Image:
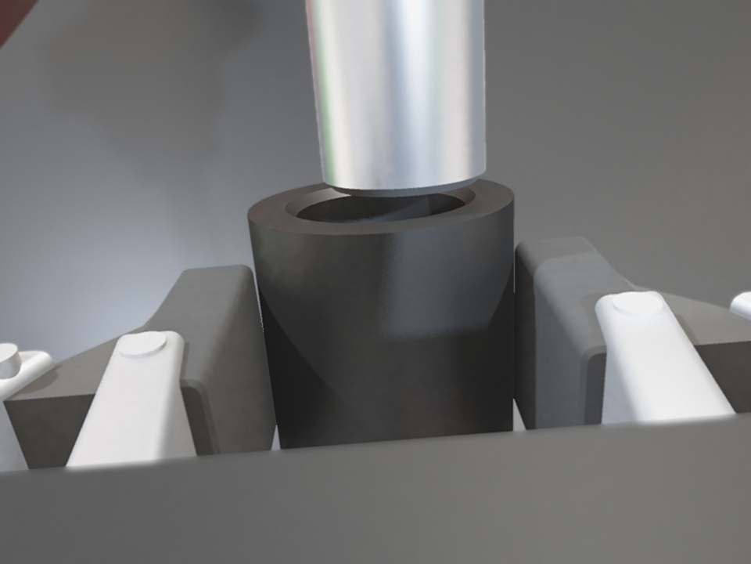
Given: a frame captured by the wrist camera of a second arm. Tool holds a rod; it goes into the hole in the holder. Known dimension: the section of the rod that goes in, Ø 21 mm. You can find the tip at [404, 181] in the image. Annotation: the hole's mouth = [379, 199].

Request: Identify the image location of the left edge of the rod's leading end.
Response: [333, 186]
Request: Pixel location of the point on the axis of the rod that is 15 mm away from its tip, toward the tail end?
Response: [397, 59]
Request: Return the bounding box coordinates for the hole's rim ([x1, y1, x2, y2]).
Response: [295, 182, 464, 220]
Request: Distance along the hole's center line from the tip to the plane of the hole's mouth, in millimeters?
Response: 2.7 mm
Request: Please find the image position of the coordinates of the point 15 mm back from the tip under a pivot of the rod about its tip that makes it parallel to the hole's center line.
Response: [397, 59]
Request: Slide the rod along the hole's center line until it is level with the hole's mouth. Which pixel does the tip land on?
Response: [405, 201]
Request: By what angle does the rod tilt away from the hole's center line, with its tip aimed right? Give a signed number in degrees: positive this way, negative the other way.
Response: 0
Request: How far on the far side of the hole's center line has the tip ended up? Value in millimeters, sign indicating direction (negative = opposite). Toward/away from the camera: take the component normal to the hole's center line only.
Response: -2.6
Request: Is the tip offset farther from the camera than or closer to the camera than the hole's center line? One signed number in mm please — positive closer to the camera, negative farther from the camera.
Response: +2.6
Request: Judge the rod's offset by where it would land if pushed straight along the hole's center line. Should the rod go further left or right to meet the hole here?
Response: left
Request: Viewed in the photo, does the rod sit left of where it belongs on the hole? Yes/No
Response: No
